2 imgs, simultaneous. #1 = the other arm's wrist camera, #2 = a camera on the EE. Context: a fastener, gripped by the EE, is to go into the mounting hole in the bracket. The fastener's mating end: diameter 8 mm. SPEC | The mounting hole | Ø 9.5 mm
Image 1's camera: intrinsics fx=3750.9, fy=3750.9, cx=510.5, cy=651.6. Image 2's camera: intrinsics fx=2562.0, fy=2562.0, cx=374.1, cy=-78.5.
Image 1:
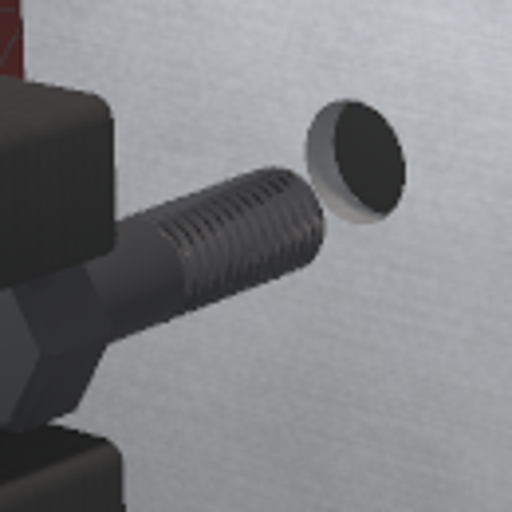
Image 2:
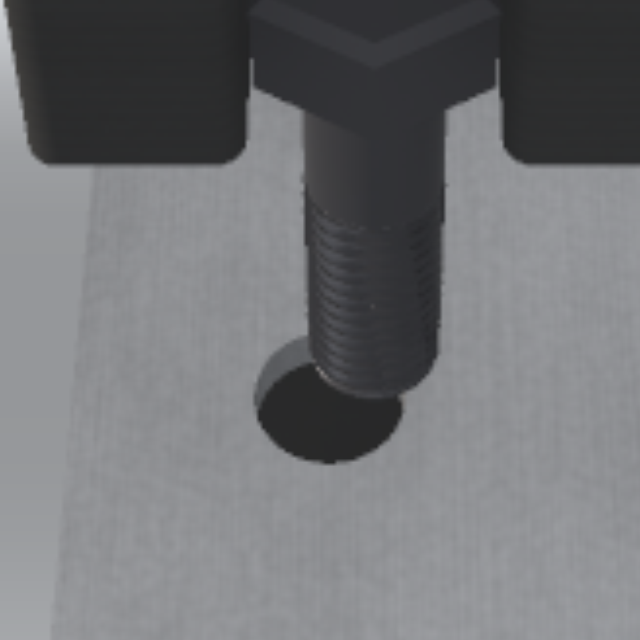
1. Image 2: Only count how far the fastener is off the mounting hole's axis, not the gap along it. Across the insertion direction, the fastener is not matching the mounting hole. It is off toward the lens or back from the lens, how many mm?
Toward the lens, 1.0 mm.
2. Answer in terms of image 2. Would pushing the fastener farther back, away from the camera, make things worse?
No
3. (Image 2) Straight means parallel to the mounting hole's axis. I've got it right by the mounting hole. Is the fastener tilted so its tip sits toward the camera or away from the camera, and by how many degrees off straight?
Tip toward the camera, 2°
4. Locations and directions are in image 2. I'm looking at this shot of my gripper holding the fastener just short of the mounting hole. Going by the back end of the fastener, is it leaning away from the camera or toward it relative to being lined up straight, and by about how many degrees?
Away from the camera, 2°
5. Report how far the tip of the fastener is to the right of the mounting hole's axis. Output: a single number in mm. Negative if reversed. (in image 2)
2.7
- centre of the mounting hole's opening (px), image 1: (355, 162)
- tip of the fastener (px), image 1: (284, 217)
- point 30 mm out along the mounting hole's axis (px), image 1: (83, 253)
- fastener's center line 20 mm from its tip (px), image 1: (110, 282)
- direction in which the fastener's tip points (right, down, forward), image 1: [0.55, -0.32, 0.77]
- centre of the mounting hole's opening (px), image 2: (329, 396)
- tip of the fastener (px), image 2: (374, 347)
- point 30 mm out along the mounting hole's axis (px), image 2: (322, 103)
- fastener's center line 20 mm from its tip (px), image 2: (374, 136)
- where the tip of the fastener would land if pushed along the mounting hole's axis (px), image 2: (374, 409)
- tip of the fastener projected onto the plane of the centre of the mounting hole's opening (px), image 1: (345, 196)
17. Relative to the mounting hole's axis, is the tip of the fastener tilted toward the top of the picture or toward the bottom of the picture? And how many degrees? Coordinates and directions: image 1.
1 degree up
